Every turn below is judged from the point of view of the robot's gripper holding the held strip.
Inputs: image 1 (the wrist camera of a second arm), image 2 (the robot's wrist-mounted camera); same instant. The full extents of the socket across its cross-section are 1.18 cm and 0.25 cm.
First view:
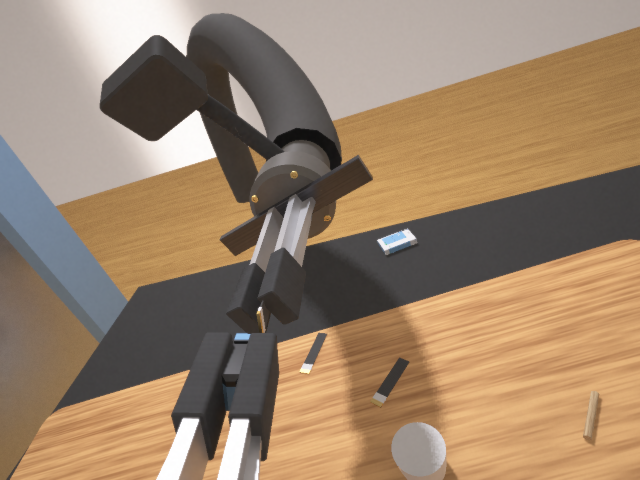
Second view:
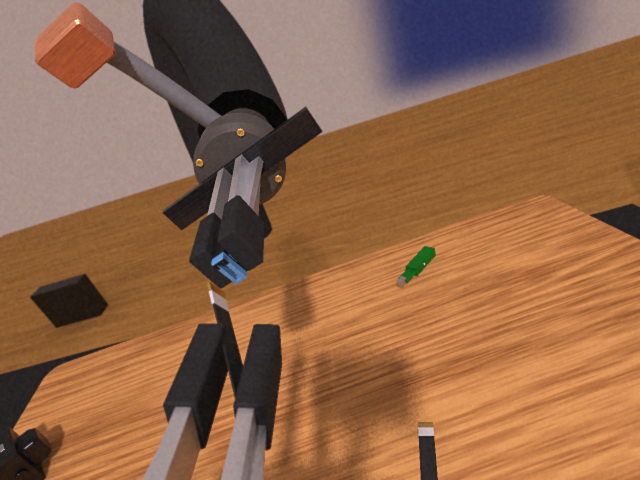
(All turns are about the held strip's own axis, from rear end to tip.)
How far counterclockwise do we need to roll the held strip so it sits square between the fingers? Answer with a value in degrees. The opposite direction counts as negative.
-22

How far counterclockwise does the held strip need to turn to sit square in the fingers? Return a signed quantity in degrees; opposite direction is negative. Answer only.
-22

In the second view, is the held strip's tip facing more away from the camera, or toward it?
Away
